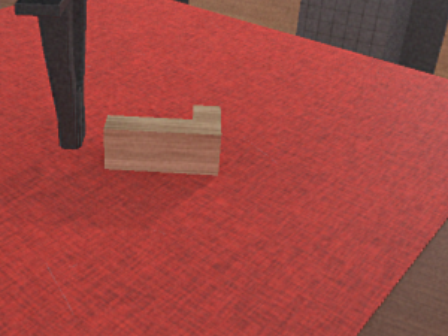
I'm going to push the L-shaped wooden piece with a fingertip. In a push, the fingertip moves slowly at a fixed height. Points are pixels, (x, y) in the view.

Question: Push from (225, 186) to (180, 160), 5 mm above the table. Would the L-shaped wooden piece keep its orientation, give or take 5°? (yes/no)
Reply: no
